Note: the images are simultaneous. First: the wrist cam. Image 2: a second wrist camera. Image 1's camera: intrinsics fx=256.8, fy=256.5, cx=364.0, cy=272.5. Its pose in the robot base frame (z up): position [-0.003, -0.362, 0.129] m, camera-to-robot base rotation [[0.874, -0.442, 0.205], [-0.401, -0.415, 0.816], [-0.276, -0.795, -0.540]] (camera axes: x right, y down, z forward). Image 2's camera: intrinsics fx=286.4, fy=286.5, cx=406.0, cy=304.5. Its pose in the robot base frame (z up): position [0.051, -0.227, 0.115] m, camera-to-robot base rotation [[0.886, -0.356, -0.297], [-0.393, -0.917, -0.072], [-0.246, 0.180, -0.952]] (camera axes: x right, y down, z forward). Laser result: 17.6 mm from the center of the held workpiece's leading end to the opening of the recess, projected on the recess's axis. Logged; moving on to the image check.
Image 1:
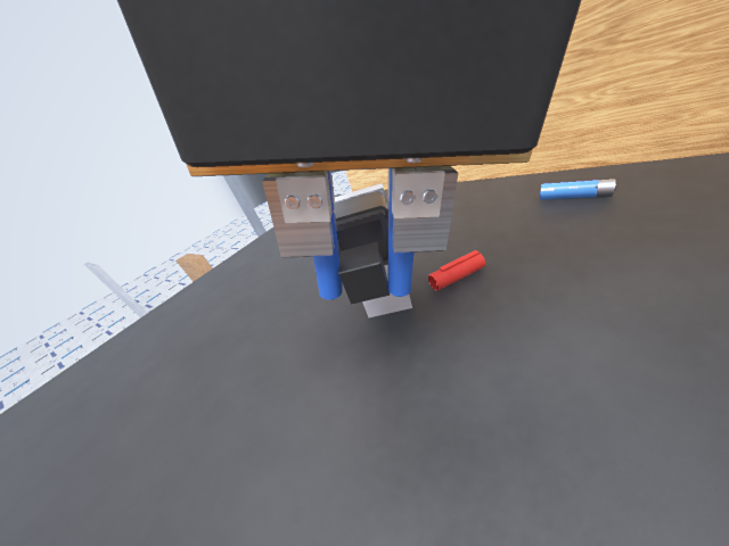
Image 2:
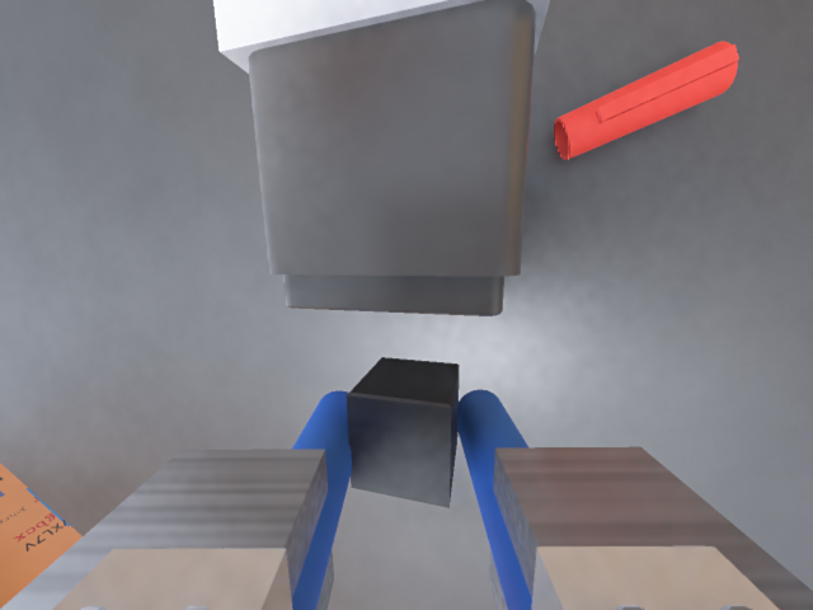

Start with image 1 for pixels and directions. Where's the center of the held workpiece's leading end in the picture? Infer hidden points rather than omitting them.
[364, 261]
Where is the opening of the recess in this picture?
[363, 246]
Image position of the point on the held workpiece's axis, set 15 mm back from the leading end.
[364, 277]
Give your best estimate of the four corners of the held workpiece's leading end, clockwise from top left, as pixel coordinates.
[341, 251], [376, 242], [385, 271], [352, 279]
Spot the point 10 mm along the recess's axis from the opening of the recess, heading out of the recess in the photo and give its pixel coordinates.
[363, 254]
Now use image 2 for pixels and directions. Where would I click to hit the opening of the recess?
[408, 295]
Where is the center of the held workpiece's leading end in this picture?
[409, 376]
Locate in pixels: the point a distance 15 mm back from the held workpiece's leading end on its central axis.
[409, 439]
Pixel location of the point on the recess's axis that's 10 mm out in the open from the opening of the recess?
[408, 342]
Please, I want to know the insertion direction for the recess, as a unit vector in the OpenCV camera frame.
[-0.01, -0.98, -0.18]
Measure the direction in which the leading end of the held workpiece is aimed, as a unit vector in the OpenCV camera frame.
[-0.01, -0.98, -0.18]
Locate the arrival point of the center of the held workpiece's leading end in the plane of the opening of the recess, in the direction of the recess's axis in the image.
[408, 295]
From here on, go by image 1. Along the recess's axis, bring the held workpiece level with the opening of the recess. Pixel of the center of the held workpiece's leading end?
[363, 246]
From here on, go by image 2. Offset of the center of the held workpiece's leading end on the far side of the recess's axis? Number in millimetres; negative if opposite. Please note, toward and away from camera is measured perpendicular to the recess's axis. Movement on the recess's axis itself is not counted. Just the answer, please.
0.1
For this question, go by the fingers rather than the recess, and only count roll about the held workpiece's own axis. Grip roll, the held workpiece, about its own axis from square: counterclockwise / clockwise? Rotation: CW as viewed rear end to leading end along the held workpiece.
counterclockwise
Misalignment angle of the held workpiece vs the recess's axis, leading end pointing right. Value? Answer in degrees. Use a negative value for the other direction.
0
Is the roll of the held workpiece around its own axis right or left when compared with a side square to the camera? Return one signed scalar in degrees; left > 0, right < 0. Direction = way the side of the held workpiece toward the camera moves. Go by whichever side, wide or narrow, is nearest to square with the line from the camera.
14
